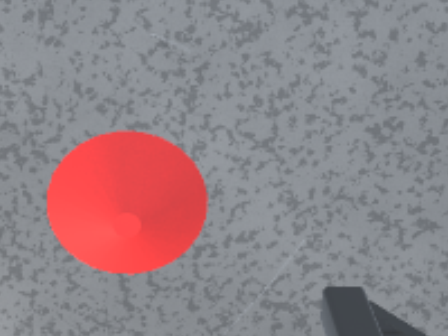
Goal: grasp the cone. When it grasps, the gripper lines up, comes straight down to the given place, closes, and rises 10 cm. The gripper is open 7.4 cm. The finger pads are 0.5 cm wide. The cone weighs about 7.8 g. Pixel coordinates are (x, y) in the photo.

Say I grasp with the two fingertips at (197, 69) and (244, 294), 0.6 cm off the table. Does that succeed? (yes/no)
no
